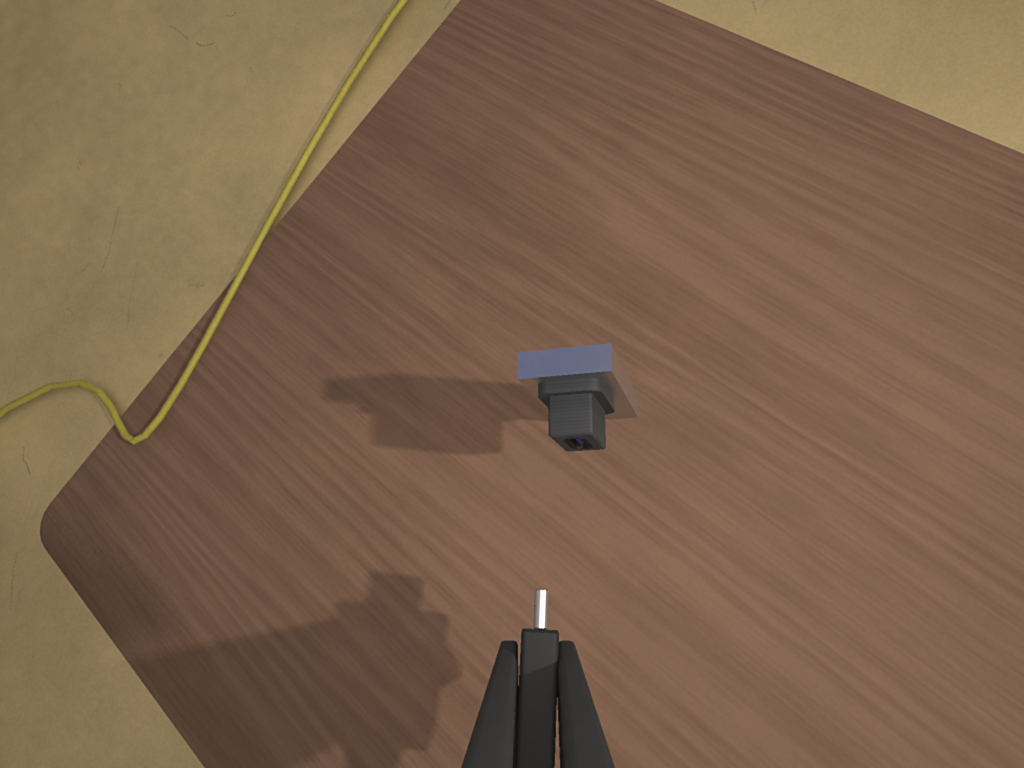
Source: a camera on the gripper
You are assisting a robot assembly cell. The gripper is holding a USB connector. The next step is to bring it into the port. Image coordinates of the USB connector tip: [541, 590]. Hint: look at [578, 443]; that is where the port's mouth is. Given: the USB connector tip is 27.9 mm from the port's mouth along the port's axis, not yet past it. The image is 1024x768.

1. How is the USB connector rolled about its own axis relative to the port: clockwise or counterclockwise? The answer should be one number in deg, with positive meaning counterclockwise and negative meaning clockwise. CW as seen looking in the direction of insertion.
-15
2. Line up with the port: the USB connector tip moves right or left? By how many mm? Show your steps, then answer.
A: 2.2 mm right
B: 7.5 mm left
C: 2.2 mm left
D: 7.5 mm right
Tip at [541, 590], port at [578, 443]
Gap along the axis ≈ 27.9 mm
Pushed straight in, it lands at [540, 445]
Its miss has a component of 37.8 px left
Scale that way ≈ 5.04 px/mm
Offset = 37.8 / 5.04 = 7.5 mm
So: D
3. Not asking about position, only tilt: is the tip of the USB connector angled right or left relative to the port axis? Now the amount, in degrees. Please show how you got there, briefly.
Tip at [541, 590]
20 mm back along its center line: [537, 705]
If it were straight, that would be at [542, 705]
The difference has a component of 5.2 px left
At about 5.55 px/mm, that's 5.2 / 5.55 = 0.9 mm
Its back end leans asin(0.9 / 20) = 3° that way, so its tip points right
So: Right, 3 deg
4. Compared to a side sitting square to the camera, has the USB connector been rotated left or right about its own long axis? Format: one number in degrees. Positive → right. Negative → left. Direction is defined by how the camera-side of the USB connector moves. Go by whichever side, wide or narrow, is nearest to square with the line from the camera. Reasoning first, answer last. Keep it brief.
Across its tip, its midline runs from [535, 589] to [548, 590]
Square to the camera, that would run from [535, 589] to [548, 590]
So it's rolled about 0°
So: 0
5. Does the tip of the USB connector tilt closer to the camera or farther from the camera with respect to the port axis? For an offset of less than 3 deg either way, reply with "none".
none
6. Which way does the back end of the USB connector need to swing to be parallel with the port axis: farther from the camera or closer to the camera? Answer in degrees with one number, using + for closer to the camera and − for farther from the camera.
-2
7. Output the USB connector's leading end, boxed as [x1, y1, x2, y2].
[534, 588, 548, 591]
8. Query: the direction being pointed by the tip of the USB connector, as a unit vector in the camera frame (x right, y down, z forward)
[0.05, -0.95, 0.32]
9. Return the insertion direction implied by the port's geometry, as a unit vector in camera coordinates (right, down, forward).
[0.01, -0.96, 0.30]
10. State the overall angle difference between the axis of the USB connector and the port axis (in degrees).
3 deg
